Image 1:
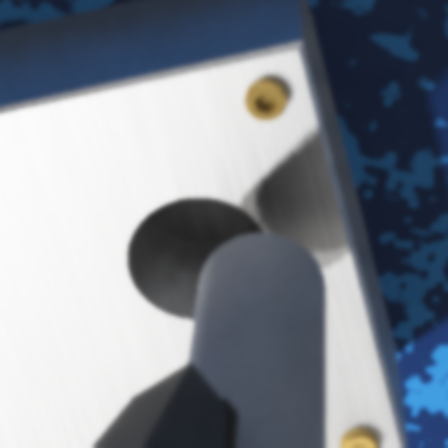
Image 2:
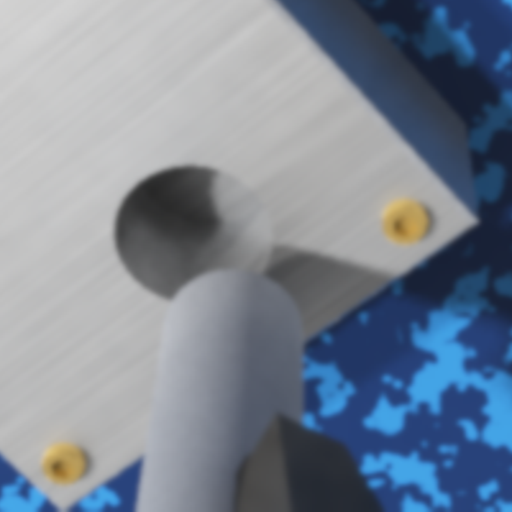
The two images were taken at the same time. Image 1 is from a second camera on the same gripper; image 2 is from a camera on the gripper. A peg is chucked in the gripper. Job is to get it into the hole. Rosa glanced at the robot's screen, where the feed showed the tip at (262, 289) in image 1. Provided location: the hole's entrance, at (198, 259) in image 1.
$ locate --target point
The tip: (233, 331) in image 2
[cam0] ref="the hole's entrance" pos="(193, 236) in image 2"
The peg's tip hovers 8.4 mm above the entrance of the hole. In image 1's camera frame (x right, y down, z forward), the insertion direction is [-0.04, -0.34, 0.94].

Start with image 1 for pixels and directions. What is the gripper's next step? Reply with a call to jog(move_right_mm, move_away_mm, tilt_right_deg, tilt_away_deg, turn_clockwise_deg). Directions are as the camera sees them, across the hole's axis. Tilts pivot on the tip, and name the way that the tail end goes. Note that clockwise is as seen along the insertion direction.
jog(-7.4, 1.9, 2, 3, 0)

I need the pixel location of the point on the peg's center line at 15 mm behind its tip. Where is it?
(256, 370)

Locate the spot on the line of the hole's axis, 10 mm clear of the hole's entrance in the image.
(194, 311)

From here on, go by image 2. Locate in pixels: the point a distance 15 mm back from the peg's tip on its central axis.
(227, 417)

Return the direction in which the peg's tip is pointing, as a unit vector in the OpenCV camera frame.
[0.00, -0.28, 0.96]

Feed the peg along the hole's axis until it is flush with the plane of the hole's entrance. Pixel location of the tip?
(238, 285)

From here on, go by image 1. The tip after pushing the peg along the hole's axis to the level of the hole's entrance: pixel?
(262, 247)

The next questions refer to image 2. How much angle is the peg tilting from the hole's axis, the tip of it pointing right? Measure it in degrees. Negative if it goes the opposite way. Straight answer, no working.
-1
